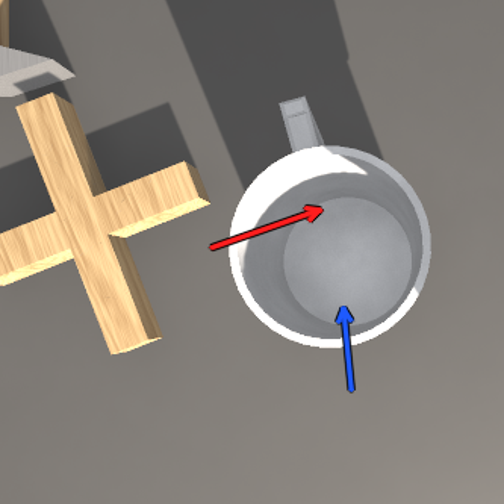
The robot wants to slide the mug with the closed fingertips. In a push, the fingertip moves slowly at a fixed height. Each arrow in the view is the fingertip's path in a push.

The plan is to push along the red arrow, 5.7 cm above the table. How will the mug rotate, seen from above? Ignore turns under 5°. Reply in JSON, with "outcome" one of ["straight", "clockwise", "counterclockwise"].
{"outcome": "clockwise"}

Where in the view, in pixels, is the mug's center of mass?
(339, 245)

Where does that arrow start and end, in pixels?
From (212, 247) to (319, 209)
